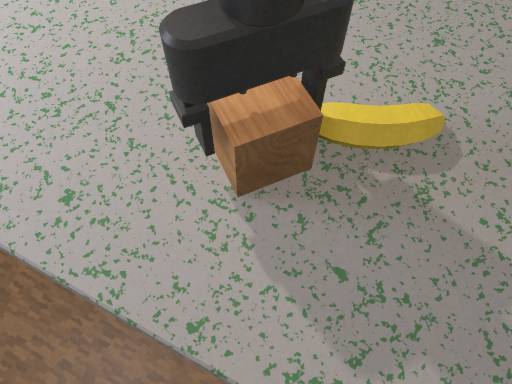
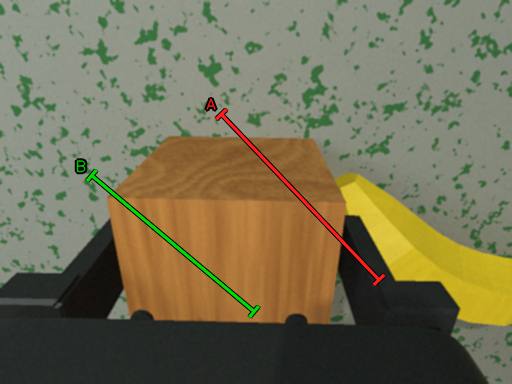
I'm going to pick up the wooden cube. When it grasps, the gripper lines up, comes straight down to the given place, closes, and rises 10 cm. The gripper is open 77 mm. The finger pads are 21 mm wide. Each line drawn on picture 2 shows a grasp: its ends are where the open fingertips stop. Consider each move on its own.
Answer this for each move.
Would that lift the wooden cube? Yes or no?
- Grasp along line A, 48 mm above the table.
No
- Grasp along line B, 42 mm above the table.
No
